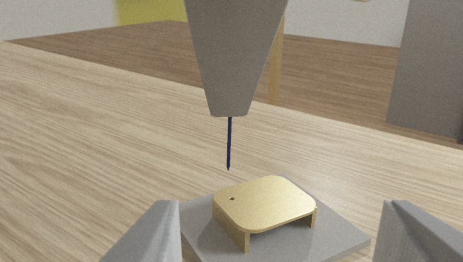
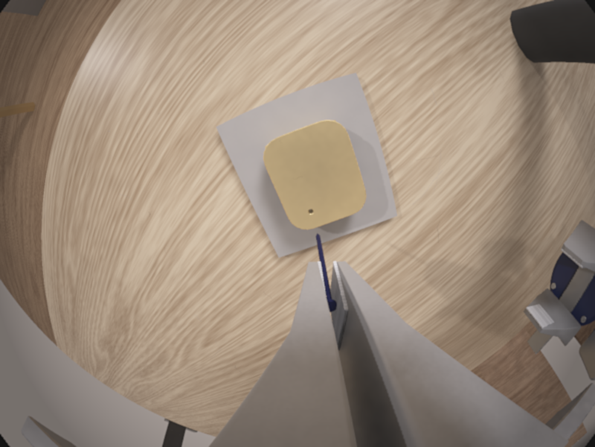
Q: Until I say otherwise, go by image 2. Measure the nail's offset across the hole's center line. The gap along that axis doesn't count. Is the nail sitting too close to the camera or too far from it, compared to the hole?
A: Too far
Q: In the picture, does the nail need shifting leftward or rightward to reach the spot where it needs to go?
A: It needs shifting leftward.
